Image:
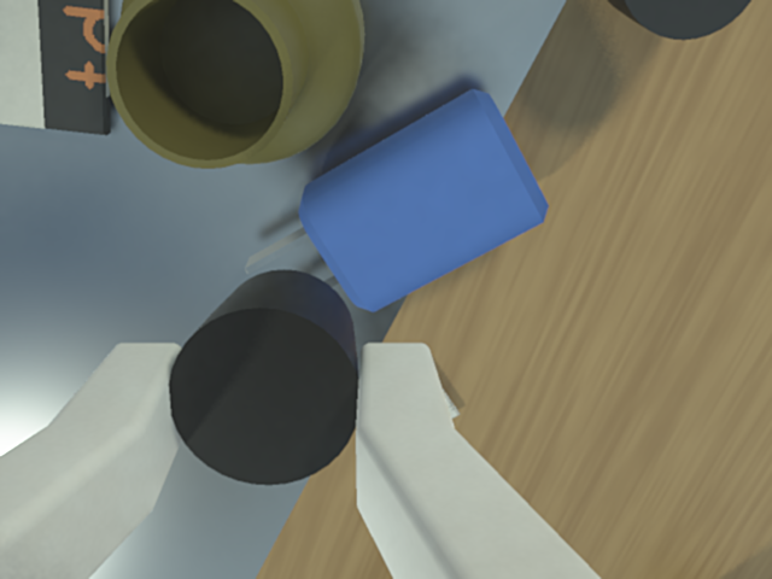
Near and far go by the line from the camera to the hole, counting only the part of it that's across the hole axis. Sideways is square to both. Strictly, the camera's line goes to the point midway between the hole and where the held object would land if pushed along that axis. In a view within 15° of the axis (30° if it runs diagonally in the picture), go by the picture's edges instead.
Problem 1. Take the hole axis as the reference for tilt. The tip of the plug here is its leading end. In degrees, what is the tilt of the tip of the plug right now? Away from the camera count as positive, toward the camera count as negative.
+6.5°
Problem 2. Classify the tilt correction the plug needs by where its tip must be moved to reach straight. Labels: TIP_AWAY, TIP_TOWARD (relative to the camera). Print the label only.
TIP_TOWARD
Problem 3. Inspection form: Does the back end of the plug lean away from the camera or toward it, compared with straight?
The back end leans 6.5° toward the camera.
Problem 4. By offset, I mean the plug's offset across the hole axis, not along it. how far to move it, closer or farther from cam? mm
closer, 28.5 mm
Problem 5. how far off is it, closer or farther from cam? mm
farther, 28.5 mm
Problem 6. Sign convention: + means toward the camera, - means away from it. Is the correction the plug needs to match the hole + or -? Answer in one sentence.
The correction is +.
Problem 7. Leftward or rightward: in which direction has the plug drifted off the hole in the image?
Rightward
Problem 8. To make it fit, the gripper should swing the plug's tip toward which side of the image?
Left
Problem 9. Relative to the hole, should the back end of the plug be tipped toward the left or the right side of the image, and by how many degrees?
Toward the right side, 3.4 degrees
